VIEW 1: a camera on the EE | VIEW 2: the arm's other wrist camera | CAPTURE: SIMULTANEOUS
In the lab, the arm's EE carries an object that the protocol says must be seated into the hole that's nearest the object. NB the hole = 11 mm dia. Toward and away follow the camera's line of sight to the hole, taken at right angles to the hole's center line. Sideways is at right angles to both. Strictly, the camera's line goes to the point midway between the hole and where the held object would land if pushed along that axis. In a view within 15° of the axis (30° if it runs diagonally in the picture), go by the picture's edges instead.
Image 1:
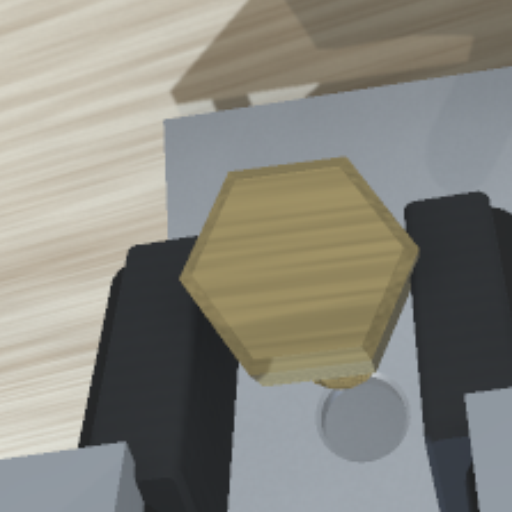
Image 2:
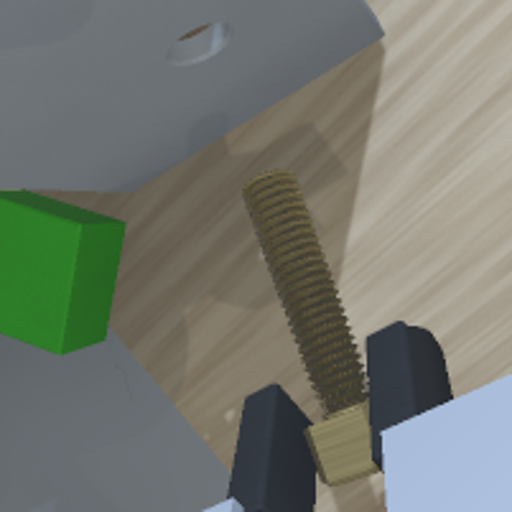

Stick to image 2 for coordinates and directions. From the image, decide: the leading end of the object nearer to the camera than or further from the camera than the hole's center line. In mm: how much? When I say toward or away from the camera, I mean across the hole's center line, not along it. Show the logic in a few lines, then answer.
Image 2: tip at (268, 182), hole at (200, 45)
Image 1: tip at (339, 346), hole at (362, 415)
Let g be the gap along the axis, d the offset away from image 2's camera, and s the offset to the right in image 2
s ≈ -0.1 mm
In image 2 it looks 23.1 mm out along the axis: 0.93 g + 0.38 d = 23.1
In image 1 it looks 8.0 mm out along the axis: 0.3 g + 0.8 d + 0.51 s = 8.0
Solving: g = 24.5 mm, d = 0.9 mm
Final answer: further, 0.9 mm

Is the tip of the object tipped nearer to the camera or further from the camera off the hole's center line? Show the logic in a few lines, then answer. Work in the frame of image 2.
If it were straight, the object would be seen about 79° from end-on
It's seen about 68° from end-on
Its back end leans 79 - 68 = 11° nearer to the camera, so its tip points further from the camera
Final answer: further

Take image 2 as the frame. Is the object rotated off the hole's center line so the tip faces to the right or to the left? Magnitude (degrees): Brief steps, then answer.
Tip at (268, 182)
50 mm back along its center line: (370, 466)
If it were straight, that would be at (397, 444)
The difference has a component of 32.7 px to the left
At about 6.0 px/mm, that's 32.7 / 6.0 = 5.4 mm
Its back end leans asin(5.4 / 50) = 6° that way, so its tip points to the right
Final answer: right, 6°
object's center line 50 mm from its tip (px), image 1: (298, 263)
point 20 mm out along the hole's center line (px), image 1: (342, 365)
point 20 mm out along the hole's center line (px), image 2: (255, 156)
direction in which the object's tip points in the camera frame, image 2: [-0.34, -0.93, 0.12]
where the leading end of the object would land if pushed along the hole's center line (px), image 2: (200, 47)
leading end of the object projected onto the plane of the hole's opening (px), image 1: (364, 410)
